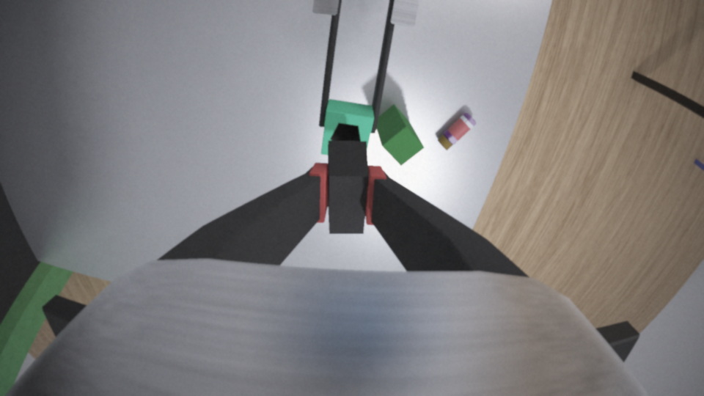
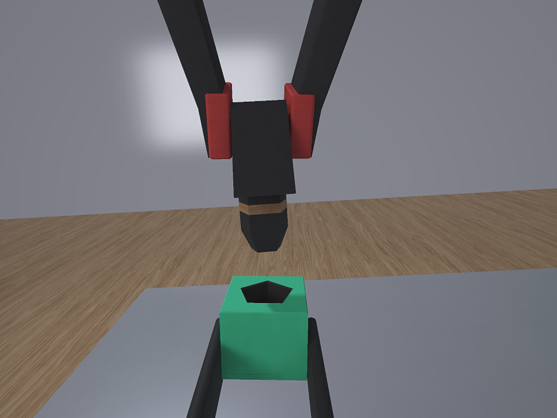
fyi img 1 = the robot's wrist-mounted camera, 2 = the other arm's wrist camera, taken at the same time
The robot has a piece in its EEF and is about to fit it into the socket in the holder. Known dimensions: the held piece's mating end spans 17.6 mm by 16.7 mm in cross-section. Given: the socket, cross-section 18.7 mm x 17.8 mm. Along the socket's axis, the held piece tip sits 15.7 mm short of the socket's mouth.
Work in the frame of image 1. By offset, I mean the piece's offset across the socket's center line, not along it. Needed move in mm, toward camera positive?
3.6 mm
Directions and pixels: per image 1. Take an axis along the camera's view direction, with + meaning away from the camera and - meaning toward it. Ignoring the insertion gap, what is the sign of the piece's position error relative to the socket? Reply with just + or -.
+
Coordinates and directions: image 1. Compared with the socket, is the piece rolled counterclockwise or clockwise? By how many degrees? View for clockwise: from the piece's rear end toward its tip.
Counterclockwise, 7 deg
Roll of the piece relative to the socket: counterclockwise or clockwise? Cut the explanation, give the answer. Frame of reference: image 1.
Counterclockwise
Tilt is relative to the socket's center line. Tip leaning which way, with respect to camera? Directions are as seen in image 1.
Toward the camera.
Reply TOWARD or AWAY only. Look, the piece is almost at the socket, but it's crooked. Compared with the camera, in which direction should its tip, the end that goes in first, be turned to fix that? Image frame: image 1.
AWAY
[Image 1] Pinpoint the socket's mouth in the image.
(346, 136)
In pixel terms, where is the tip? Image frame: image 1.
(344, 152)
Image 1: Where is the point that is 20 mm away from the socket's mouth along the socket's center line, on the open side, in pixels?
(345, 150)
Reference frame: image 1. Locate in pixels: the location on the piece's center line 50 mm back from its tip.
(347, 206)
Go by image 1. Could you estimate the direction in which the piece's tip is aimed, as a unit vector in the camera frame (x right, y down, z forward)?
[-0.04, -0.60, 0.80]
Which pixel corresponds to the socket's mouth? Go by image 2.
(266, 292)
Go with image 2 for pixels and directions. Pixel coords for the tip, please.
(266, 248)
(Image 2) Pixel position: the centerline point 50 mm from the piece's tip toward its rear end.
(256, 108)
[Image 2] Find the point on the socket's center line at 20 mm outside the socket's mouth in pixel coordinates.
(265, 240)
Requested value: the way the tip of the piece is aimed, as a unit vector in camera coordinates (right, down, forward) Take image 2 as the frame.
[0.06, 0.98, 0.17]
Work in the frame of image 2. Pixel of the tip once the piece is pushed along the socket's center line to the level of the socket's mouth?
(266, 287)
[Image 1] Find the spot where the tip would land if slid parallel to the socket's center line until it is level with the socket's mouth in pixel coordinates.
(345, 141)
